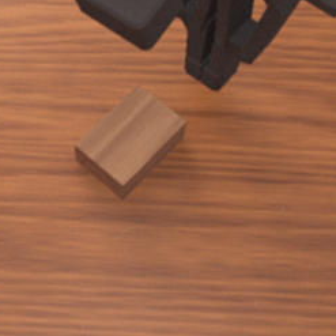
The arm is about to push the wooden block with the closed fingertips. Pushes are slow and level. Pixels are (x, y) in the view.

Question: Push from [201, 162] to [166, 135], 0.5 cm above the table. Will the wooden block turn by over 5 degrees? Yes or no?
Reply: Yes
